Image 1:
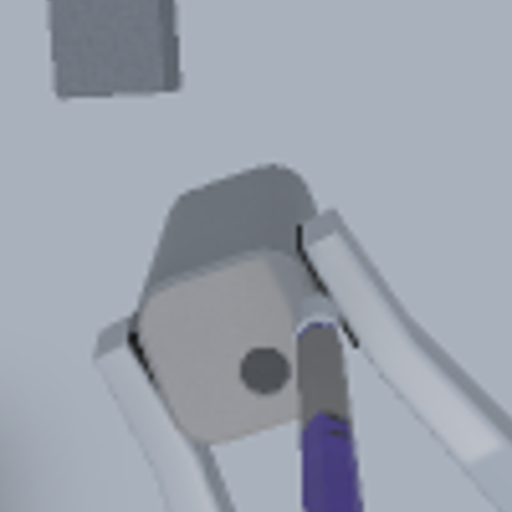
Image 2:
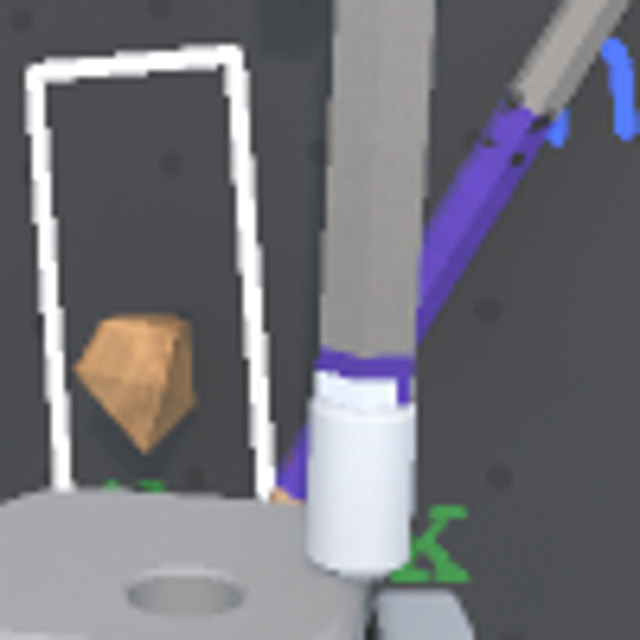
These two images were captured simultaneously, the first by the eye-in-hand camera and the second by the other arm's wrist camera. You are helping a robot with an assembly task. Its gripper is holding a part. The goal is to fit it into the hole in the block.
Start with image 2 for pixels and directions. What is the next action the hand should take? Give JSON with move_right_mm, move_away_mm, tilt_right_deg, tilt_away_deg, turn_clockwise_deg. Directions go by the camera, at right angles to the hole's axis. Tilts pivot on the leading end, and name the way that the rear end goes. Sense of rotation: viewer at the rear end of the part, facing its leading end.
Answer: {"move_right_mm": -11.8, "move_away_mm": -5.1, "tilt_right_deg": -1, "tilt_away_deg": 1, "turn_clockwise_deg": 0}
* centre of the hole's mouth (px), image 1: [264, 371]
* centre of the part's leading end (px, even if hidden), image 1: [317, 314]
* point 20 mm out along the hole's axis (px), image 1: [261, 414]
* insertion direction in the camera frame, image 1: [-0.04, -0.27, 0.96]
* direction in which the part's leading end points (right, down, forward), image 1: [-0.06, -0.27, 0.96]
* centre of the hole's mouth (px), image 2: [184, 591]
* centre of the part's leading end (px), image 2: [355, 565]
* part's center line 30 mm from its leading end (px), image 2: [378, 148]
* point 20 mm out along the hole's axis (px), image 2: [189, 308]
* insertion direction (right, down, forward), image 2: [-0.01, 0.98, 0.19]
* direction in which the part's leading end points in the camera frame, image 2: [-0.03, 0.98, 0.21]
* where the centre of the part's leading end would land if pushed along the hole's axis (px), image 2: [355, 568]
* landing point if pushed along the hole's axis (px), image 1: [317, 314]
